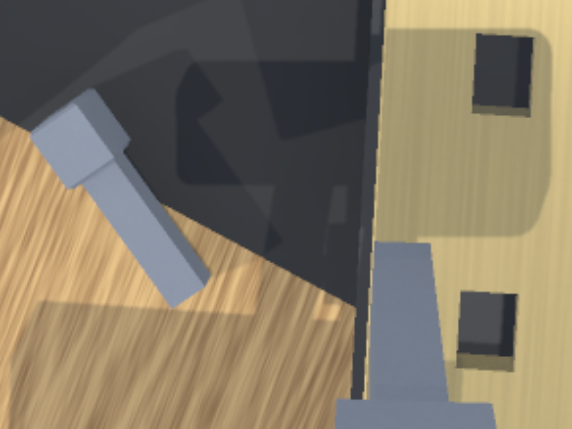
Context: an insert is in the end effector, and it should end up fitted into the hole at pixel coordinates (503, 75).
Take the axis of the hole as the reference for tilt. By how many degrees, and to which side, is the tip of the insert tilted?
4.3° to the left
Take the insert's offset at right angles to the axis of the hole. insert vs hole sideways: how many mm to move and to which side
14.7 mm, right
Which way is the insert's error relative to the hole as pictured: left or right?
Left
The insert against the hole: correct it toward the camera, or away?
toward the camera
